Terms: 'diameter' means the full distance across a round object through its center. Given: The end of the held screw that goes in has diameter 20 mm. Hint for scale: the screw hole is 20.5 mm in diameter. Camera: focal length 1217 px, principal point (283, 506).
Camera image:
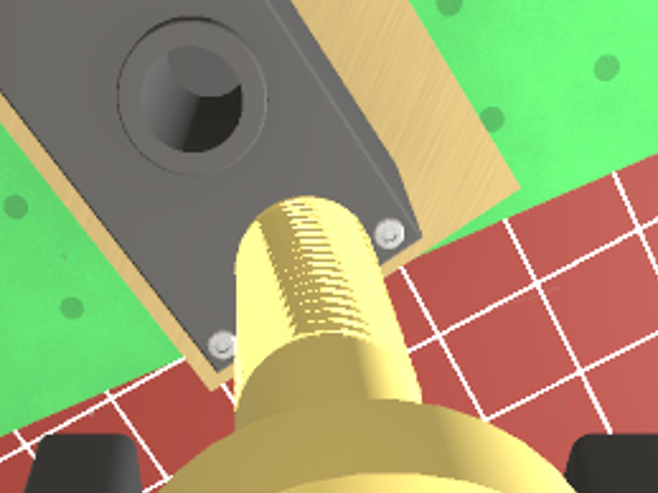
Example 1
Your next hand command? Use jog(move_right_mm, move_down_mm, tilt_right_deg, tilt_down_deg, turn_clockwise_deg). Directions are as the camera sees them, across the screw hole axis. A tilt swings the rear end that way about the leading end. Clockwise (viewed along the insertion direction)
jog(-21.3, -8.2, -2, 0, 0)
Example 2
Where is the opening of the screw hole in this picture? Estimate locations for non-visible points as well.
(191, 100)
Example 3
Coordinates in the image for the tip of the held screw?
(305, 262)
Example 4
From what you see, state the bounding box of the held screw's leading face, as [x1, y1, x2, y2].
[241, 199, 368, 322]
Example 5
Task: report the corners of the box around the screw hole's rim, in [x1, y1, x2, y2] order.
[140, 46, 243, 152]
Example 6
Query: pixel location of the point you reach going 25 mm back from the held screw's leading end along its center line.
(314, 322)
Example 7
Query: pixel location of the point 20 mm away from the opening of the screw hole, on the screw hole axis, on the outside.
(184, 119)
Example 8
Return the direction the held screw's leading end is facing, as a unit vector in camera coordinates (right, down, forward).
[-0.03, -0.48, 0.88]
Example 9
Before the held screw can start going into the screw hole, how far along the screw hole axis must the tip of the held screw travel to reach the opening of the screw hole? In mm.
Can't tell exactly when looking along the axis: probably 67 to 93 mm. A look from the side would settle it.
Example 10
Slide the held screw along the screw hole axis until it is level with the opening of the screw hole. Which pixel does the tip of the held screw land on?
(298, 142)
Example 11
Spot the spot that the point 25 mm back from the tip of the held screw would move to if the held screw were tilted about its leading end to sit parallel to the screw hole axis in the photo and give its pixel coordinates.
(308, 321)
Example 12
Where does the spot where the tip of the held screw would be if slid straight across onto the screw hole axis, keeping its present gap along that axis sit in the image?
(152, 205)
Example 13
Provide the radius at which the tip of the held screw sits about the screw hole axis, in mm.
22.8
